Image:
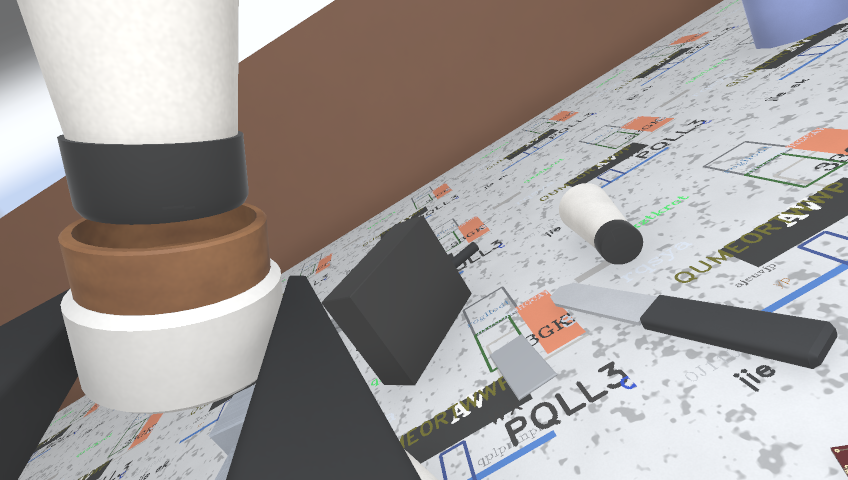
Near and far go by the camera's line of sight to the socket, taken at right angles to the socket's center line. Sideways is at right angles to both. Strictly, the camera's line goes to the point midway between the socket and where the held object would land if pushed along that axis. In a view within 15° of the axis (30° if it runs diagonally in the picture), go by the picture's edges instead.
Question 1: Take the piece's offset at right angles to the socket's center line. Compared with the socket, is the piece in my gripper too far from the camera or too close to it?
It's too far from the camera.
